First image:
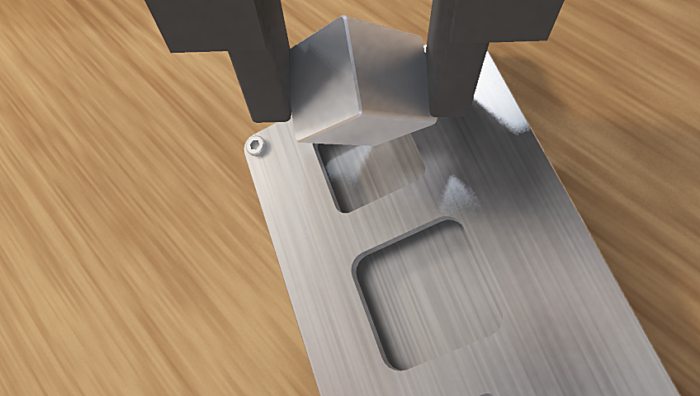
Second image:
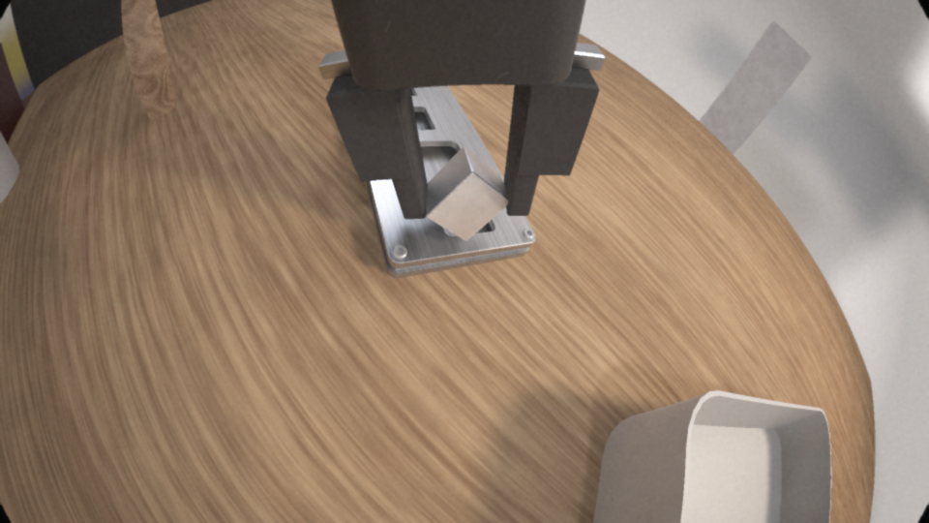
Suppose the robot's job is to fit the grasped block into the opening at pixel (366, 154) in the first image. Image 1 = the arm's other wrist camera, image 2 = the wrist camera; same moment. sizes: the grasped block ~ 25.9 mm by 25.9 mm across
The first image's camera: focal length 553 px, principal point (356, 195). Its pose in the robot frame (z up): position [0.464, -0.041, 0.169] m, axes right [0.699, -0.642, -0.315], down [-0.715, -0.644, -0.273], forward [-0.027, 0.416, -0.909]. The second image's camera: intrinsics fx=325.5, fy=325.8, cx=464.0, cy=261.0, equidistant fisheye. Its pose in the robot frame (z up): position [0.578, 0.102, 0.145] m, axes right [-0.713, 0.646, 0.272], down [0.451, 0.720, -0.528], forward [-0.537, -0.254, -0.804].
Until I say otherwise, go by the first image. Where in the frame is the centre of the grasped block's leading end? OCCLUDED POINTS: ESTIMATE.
(396, 93)
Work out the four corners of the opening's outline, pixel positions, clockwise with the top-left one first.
(309, 136), (392, 93), (429, 174), (339, 217)
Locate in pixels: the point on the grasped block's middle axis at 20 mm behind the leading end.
(347, 85)
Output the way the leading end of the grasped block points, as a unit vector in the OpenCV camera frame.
[0.71, -0.03, 0.70]
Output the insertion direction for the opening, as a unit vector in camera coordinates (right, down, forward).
[0.31, 0.27, 0.91]
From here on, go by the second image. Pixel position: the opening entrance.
(463, 212)
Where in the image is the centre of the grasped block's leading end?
(444, 213)
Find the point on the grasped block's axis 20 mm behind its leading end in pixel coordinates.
(472, 186)
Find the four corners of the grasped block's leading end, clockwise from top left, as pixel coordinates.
(423, 187), (459, 210), (466, 241), (426, 217)
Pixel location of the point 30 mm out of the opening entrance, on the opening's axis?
(480, 173)
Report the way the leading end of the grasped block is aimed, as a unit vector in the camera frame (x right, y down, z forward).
[-0.68, 0.57, 0.45]
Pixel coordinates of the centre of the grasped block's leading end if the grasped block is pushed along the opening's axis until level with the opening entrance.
(439, 227)
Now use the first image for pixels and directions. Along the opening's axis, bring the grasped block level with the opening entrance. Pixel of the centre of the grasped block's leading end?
(405, 108)
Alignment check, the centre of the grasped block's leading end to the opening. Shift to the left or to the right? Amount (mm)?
12.8 mm left
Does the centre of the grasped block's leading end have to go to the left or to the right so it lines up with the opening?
Left
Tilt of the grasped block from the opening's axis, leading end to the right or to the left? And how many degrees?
27.8° right
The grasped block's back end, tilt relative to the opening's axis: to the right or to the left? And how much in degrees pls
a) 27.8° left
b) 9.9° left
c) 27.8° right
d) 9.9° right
a
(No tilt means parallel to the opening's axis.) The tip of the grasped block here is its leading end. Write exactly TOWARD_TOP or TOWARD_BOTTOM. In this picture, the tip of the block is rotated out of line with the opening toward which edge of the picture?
TOWARD_TOP
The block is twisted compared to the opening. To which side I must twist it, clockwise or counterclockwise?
Counterclockwise
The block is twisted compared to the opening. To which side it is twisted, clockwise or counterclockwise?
Clockwise
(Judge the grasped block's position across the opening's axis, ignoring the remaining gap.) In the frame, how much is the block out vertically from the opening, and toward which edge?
13.7 mm, toward the top edge
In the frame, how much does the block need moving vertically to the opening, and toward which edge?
13.7 mm, toward the bottom edge
